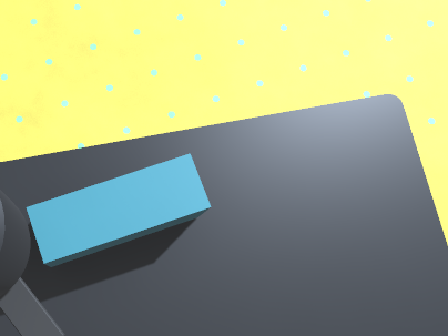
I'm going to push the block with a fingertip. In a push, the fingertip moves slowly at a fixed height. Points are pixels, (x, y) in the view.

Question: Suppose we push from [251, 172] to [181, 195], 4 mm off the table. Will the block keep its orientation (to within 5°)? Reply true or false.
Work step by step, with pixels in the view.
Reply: In the view, it goes mostly left.
The center of mass is at [117, 212]. Projected to the push's height, it's at [116, 216].
The push's line passes through the center of mass.
Pushing left, through the center of mass, slides it with almost no turn.
Answer: true
